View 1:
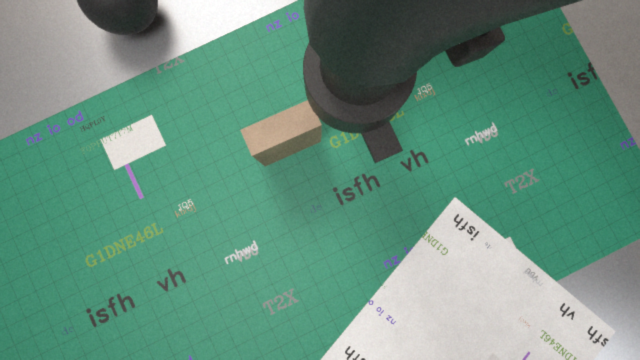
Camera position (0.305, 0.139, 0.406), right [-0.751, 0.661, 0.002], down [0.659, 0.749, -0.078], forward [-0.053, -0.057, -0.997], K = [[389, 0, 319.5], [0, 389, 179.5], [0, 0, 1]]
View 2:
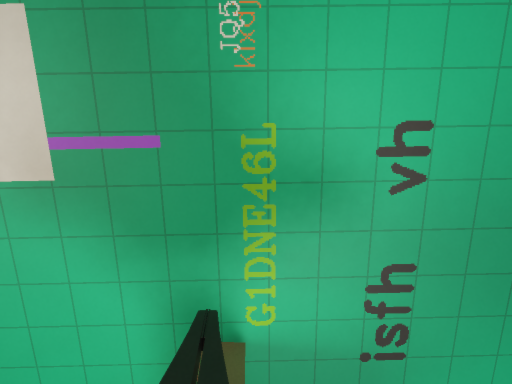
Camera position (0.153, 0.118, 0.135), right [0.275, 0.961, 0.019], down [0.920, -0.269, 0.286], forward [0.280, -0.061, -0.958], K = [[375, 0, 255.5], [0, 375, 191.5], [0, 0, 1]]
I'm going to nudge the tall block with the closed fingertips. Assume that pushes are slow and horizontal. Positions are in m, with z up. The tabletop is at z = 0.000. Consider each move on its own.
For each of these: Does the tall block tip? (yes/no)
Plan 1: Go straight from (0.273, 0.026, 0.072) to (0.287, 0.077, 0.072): yes
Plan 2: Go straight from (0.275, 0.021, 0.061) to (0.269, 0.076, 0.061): yes
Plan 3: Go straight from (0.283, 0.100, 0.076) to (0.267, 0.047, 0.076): yes
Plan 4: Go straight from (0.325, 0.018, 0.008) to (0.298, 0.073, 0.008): no
